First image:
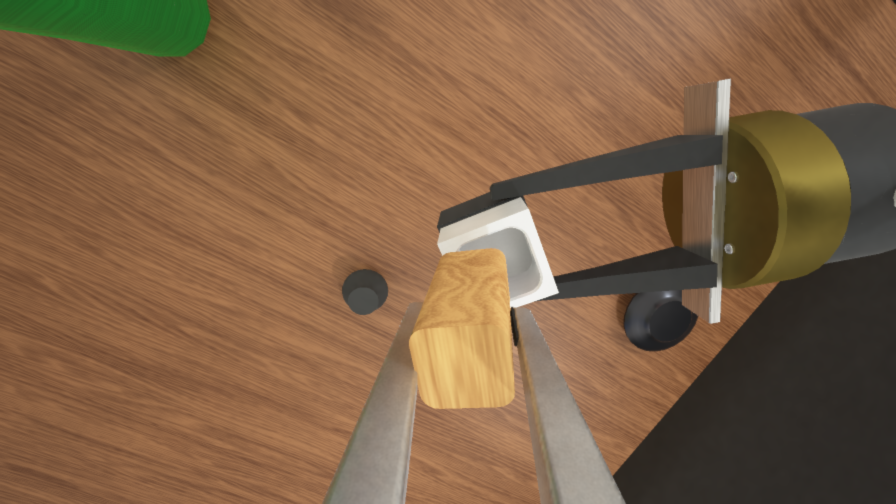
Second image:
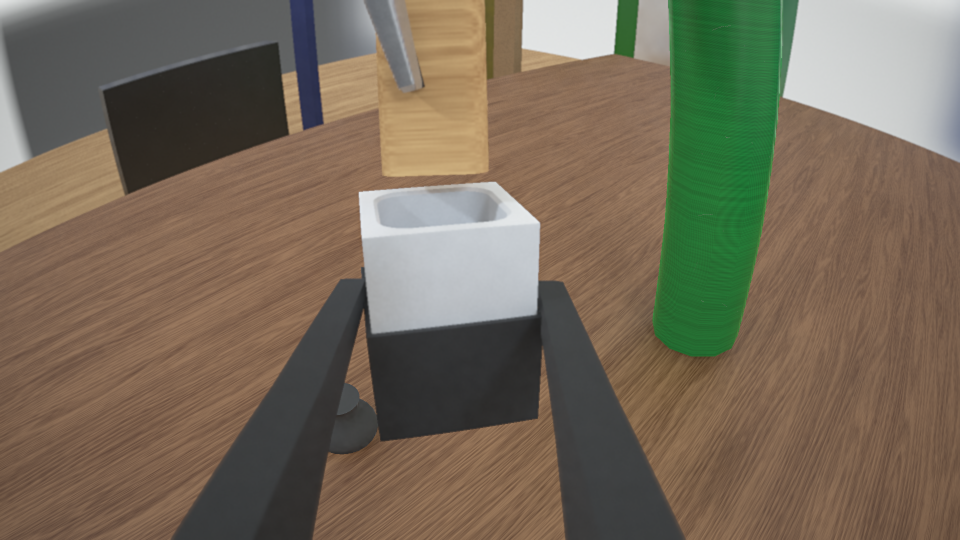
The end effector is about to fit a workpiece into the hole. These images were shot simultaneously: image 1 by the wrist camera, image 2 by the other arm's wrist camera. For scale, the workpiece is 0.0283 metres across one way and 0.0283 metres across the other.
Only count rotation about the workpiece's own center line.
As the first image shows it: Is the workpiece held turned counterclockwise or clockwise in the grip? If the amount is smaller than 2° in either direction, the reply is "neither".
counterclockwise
